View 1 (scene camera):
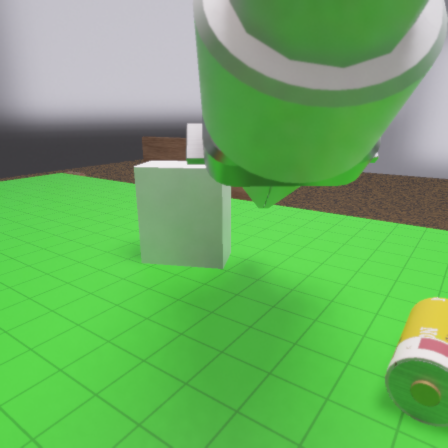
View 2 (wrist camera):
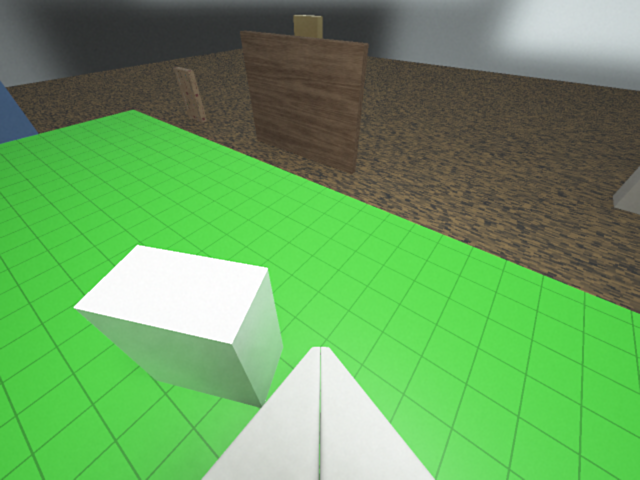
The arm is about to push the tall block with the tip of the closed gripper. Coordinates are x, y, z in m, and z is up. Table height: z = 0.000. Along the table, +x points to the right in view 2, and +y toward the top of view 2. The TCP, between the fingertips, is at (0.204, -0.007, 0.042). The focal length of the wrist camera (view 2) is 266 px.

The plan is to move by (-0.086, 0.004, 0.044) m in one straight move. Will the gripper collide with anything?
Yes

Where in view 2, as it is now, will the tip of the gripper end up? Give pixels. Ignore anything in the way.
(51, 276)

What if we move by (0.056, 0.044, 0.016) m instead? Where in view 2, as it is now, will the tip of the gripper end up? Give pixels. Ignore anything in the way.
(431, 249)

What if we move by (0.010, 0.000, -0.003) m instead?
(343, 354)

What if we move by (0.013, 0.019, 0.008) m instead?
(349, 300)
